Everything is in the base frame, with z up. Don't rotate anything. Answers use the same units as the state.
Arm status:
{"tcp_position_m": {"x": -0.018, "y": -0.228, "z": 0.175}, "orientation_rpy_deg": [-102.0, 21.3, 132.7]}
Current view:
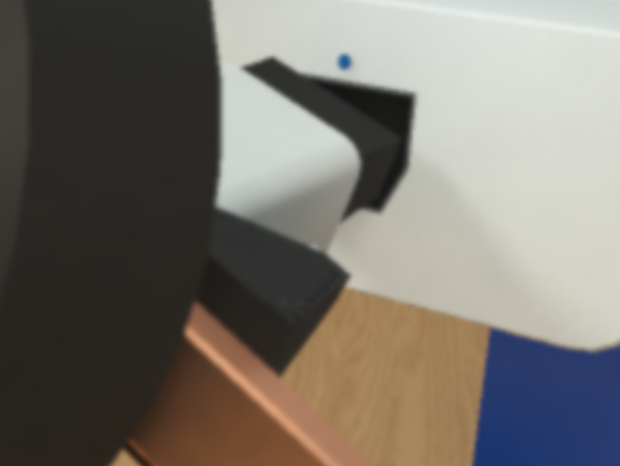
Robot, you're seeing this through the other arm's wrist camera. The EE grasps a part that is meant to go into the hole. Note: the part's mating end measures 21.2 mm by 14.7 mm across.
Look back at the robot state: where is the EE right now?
{"x": -0.018, "y": -0.228, "z": 0.175}

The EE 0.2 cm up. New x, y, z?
{"x": -0.018, "y": -0.228, "z": 0.177}
